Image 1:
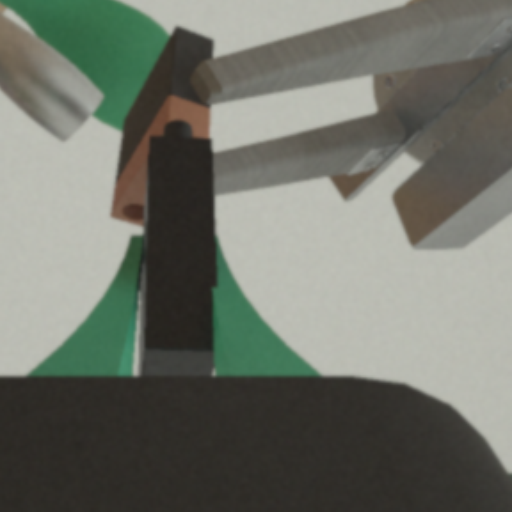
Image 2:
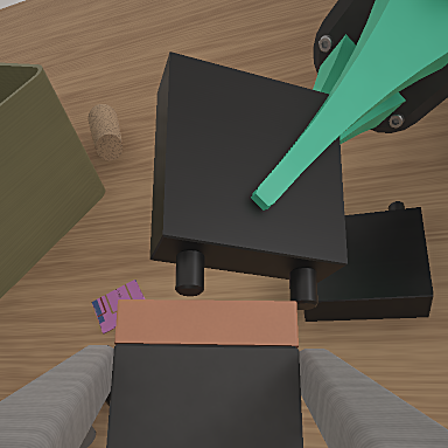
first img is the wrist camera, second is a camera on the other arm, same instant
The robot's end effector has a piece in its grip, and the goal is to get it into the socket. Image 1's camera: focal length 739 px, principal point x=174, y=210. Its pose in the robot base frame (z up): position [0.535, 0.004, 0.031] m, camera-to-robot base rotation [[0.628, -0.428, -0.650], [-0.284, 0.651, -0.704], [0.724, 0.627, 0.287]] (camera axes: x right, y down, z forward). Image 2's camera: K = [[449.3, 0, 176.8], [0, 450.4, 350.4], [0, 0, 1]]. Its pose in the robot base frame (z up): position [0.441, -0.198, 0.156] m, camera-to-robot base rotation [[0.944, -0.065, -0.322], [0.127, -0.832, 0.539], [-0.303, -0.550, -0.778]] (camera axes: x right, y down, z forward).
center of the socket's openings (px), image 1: x=156, y=182
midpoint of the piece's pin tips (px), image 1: x=173, y=167
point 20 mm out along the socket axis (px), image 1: x=149, y=247
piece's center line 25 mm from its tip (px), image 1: x=173, y=256
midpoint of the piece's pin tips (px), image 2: x=248, y=299
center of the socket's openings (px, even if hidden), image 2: x=206, y=309
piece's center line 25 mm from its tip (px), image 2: x=247, y=204
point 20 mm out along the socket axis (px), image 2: x=207, y=235
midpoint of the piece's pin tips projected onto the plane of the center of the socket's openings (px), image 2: x=248, y=309
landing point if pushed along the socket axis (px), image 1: x=173, y=159
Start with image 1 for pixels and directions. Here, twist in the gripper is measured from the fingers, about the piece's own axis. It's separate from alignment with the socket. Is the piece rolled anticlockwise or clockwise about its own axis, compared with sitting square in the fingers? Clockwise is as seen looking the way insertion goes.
clockwise
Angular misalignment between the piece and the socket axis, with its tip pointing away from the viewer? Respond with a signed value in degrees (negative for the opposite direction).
-1.5
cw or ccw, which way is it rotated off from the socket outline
ccw
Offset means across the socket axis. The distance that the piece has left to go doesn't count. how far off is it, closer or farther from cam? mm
closer, 9.3 mm
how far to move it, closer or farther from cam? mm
farther, 9.3 mm
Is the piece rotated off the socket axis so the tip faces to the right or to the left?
left
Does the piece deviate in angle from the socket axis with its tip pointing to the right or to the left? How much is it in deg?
3.7 degrees left
